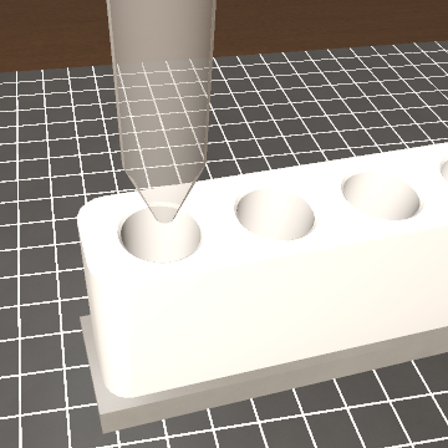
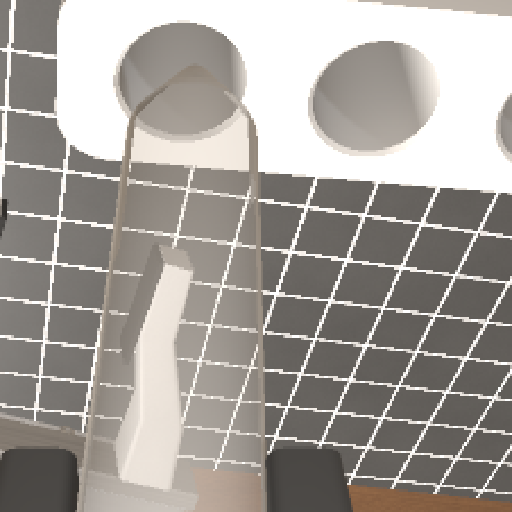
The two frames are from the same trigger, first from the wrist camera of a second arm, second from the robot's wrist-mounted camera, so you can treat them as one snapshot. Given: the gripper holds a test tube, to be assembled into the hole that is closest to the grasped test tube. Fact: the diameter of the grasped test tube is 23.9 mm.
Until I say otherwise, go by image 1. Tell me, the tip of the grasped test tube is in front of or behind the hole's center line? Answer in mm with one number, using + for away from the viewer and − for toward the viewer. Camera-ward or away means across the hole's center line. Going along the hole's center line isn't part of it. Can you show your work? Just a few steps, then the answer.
Image 1: leading end at [164, 217], hole at [161, 230]
Image 2: leading end at [195, 78], hole at [183, 83]
Let g be the gap along the axis, d the offset away from image 1's camera, and s the offset to the right in image 1
s ≈ 1.1 mm
In image 1 it looks 4.3 mm out along the axis: 0.72 g + 0.69 d = 4.3
In image 2 it looks -1.0 mm out along the axis: 0.53 g - 0.78 d + 0.33 s = -1.0
Solving: g = 2.6 mm, d = 3.5 mm
Answer: 3.5
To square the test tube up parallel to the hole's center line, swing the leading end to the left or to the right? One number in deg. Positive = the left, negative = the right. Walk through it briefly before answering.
Leading end at [164, 217]
50 mm back along its center line: [162, 58]
If it were straight, that would be at [171, 59]
The difference has a component of 9.1 px to the left
At about 4.2 px/mm, that's 9.1 / 4.2 = 2.2 mm
Its back end leans asin(2.2 / 50) = 3° that way, so its leading end points to the right
Answer: 3
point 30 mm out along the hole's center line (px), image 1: [163, 149]
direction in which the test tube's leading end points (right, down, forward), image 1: [0.03, 0.63, 0.78]
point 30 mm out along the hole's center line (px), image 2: [183, 176]
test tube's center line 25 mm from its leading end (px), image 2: [191, 152]
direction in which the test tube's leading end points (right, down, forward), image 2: [0.04, -0.72, 0.69]
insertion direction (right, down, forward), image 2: [0.00, -0.74, 0.67]
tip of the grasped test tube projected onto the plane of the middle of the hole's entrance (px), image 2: [194, 71]
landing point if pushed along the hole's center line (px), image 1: [164, 223]
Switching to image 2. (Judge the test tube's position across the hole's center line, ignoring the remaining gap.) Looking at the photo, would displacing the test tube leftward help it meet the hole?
Yes
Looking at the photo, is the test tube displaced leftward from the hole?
No
